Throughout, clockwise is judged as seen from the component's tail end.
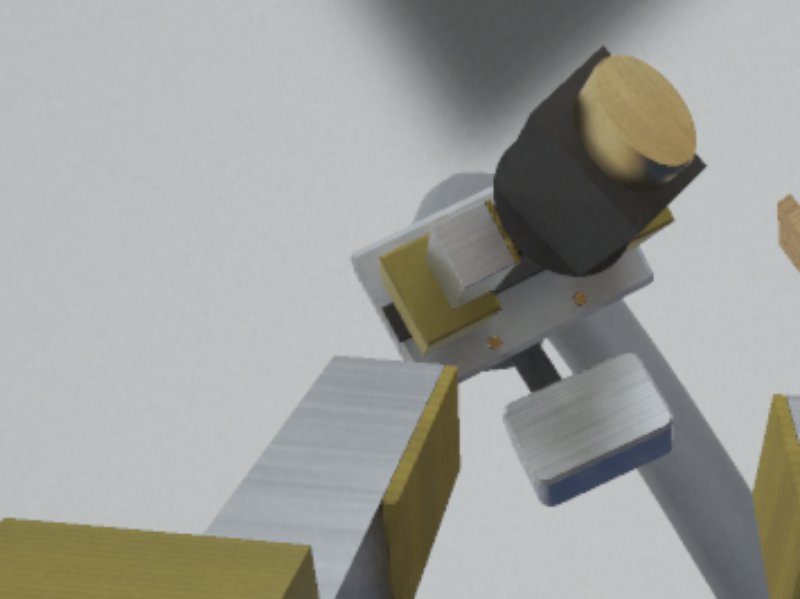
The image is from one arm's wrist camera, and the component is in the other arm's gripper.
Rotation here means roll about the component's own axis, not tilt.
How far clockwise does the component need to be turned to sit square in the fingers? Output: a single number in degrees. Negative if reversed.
-17
